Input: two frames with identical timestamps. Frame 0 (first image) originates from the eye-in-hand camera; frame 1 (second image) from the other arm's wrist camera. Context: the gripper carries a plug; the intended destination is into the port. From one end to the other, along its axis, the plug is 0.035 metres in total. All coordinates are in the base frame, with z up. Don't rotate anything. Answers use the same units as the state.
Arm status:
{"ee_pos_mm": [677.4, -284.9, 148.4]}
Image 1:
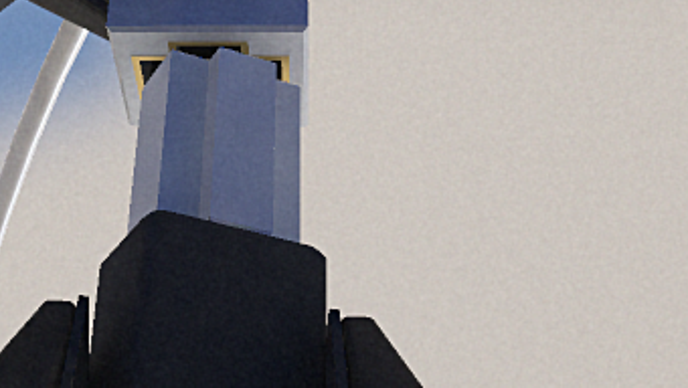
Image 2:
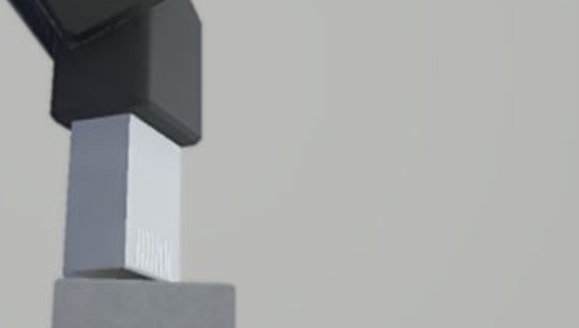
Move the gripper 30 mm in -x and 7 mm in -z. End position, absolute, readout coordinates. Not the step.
[647.4, -284.9, 141.4]
